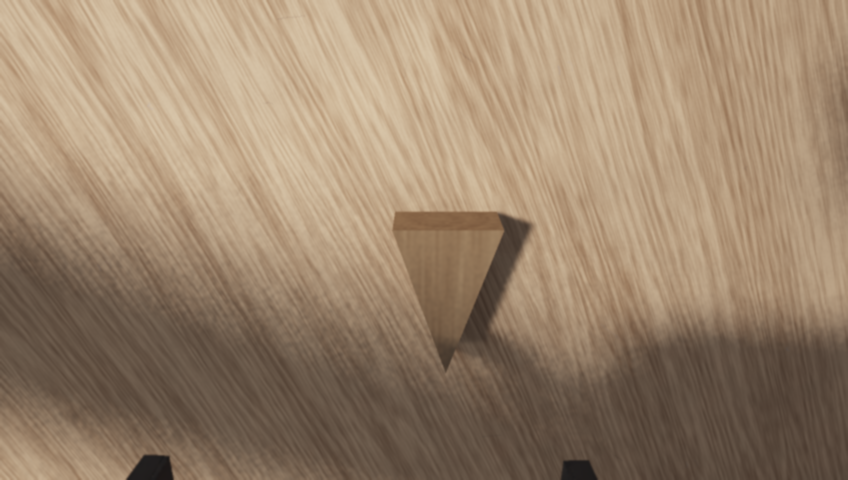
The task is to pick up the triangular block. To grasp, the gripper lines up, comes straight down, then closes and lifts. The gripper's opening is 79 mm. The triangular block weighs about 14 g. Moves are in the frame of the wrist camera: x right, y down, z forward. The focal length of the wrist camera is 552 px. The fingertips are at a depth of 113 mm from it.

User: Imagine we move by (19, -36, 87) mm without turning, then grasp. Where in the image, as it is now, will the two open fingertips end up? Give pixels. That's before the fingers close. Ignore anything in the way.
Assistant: (336, 272) and (553, 276)

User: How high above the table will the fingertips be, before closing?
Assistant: 15 mm

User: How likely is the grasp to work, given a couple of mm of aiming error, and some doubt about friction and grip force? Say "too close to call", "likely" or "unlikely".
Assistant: likely
